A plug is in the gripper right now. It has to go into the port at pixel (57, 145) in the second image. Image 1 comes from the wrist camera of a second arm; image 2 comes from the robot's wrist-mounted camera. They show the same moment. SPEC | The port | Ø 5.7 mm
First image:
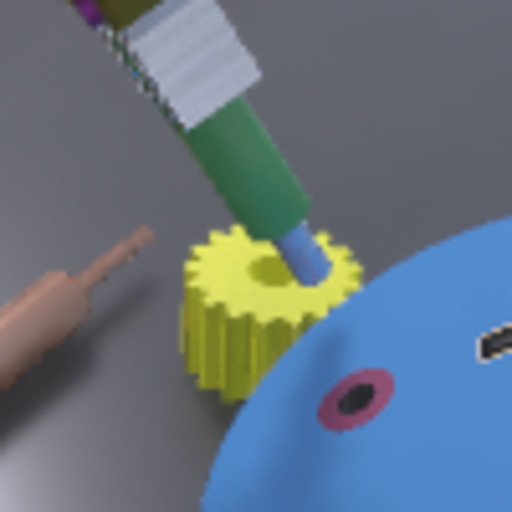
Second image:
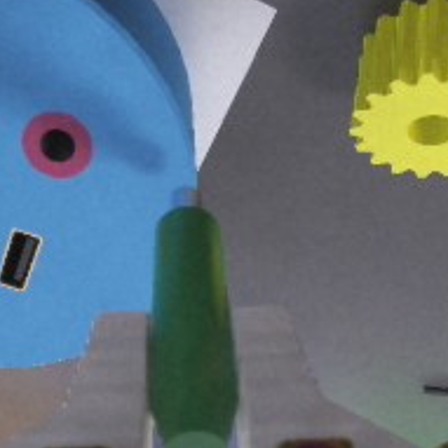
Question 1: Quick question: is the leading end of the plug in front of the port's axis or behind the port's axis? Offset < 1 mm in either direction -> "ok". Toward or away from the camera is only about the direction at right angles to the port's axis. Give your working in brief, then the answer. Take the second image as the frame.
The second image: tip at [186, 198], port at [57, 145]
The first image: tip at [317, 277], port at [356, 399]
Let g be the gap along the axis, d the offset away from the second image's camera, and s the offset to the right in the second image
s ≈ 21.3 mm
In the second image it looks 0.9 mm out along the axis: 0.44 g + 0.88 d - 0.19 s = 0.9
In the first image it looks 17.0 mm out along the axis: 0.82 g - 0.07 d + 0.56 s = 17.0
Solving: g = 6.4 mm, d = 2.4 mm
So: behind
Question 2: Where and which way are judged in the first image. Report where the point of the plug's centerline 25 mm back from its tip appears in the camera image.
[227, 140]
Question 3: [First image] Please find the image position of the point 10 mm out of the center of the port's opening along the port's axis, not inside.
[320, 345]
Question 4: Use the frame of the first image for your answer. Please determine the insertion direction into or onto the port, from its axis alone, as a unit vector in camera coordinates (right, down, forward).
[0.48, 0.63, 0.61]
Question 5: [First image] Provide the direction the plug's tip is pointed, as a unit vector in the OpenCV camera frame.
[0.48, 0.63, 0.61]
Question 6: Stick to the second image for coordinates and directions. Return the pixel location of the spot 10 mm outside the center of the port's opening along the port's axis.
[48, 174]
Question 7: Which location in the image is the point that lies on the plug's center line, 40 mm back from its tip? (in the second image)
[192, 372]
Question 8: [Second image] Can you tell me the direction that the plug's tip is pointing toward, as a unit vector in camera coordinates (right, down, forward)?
[-0.02, -0.64, 0.77]
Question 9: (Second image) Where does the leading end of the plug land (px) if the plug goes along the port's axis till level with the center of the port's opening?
[185, 180]
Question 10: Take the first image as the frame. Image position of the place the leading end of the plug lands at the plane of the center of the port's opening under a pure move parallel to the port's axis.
[338, 309]
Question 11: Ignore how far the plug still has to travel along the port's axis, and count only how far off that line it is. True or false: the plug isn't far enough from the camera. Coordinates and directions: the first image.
False
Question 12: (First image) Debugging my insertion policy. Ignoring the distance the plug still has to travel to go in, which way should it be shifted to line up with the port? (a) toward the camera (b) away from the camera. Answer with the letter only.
a
